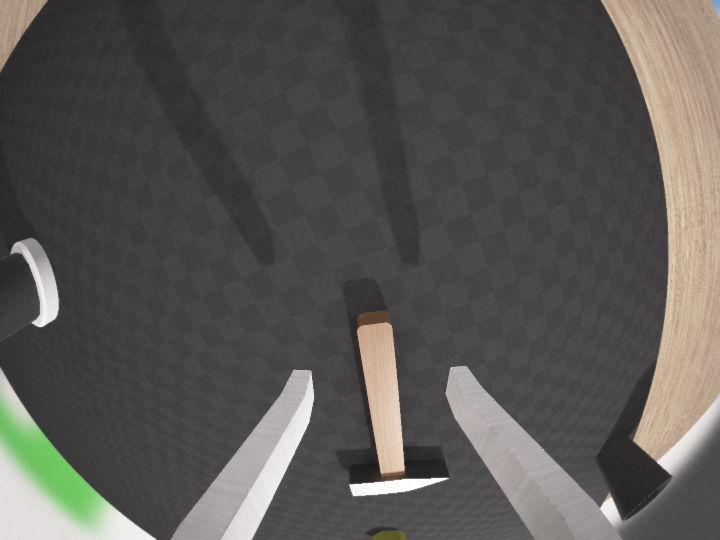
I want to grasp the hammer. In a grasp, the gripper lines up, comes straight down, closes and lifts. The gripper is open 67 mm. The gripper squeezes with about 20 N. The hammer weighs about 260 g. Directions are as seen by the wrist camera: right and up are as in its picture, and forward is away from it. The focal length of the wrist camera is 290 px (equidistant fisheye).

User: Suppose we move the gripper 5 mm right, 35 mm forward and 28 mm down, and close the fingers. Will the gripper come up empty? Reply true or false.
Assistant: true

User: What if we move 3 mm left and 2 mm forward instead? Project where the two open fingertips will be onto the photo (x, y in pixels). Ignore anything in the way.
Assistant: (308, 382) and (441, 379)
